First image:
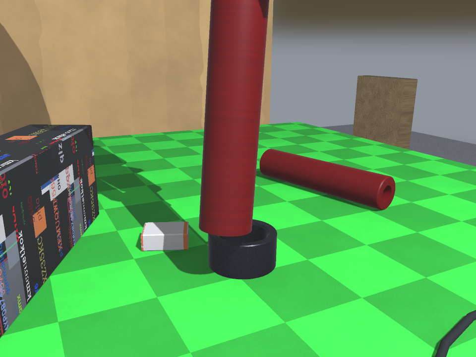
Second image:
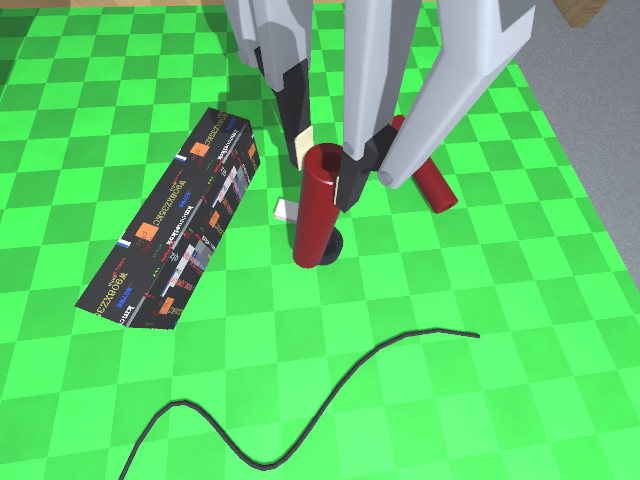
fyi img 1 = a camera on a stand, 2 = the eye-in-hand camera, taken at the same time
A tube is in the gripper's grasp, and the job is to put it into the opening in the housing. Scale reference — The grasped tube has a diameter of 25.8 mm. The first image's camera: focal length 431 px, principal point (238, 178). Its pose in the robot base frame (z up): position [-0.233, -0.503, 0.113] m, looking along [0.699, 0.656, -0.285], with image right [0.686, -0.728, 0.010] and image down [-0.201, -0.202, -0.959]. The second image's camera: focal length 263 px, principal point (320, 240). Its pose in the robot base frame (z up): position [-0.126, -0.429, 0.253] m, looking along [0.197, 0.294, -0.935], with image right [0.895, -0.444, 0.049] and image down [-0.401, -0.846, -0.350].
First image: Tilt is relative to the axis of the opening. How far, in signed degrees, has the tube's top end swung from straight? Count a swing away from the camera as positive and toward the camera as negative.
+6°

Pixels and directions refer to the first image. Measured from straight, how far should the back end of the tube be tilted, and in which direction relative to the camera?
6°, toward the camera

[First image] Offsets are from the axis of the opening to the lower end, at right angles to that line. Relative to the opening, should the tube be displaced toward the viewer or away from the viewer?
Away from the viewer

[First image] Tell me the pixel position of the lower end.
(225, 228)

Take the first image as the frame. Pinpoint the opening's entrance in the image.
(242, 231)

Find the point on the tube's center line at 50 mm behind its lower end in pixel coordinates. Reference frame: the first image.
(232, 125)

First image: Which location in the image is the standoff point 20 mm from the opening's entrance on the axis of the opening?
(243, 196)

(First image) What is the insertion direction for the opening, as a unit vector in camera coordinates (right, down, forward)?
[-0.01, 0.96, 0.28]

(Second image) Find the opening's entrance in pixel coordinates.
(323, 241)

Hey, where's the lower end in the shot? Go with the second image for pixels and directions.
(307, 254)

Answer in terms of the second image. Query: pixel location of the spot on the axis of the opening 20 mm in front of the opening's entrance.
(325, 233)

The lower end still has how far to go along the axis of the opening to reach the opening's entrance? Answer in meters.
0.011 m

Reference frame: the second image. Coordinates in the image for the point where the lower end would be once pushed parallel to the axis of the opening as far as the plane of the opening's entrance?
(307, 258)

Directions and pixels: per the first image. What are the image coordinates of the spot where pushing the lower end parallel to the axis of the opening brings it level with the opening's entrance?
(225, 248)
